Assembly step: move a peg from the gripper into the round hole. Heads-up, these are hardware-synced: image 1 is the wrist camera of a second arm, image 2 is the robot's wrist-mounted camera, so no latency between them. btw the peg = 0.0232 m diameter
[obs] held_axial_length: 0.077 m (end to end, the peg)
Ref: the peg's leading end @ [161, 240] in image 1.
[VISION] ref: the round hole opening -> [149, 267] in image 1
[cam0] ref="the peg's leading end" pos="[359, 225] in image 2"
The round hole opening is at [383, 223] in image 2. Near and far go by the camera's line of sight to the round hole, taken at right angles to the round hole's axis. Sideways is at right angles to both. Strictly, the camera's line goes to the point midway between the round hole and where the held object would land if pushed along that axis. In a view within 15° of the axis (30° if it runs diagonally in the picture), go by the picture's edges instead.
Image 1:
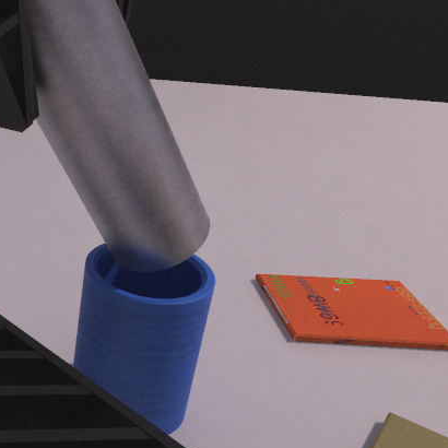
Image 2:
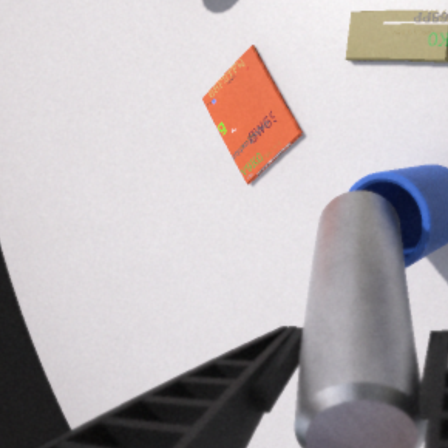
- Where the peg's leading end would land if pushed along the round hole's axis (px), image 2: [367, 222]
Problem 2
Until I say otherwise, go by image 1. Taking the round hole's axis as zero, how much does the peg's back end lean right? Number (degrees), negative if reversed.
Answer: -25
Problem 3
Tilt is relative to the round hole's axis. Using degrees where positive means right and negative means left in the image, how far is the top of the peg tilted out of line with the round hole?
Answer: -25°
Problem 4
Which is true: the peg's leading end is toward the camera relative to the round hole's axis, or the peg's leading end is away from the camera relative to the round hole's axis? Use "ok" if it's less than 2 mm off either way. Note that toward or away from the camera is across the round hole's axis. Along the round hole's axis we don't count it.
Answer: Away
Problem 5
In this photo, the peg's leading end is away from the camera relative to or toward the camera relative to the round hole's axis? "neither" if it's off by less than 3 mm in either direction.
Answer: Away
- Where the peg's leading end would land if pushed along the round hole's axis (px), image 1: [158, 259]
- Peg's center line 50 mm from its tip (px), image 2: [358, 337]
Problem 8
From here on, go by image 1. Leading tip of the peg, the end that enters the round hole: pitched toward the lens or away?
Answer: Away
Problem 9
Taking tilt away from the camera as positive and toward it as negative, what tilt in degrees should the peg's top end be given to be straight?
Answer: +20°
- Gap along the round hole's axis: 5 mm
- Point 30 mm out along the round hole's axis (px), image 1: [169, 147]
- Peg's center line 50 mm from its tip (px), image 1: [75, 67]
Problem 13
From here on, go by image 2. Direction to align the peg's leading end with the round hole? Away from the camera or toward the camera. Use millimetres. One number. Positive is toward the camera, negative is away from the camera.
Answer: 5
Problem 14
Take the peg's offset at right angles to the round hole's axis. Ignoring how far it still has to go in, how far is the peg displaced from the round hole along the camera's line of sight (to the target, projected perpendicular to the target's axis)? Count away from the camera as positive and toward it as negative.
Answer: +5 mm
